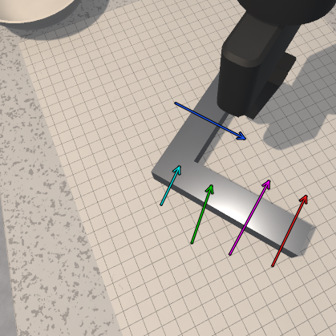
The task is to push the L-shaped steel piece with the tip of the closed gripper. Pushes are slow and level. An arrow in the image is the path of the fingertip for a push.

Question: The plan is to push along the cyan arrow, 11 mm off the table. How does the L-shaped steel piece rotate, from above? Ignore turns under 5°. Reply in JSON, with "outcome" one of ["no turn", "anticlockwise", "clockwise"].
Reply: {"outcome": "clockwise"}

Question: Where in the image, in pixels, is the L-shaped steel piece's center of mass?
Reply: [221, 154]

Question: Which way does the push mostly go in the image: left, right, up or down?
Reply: up

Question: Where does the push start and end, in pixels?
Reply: From [161, 204] to [179, 166]
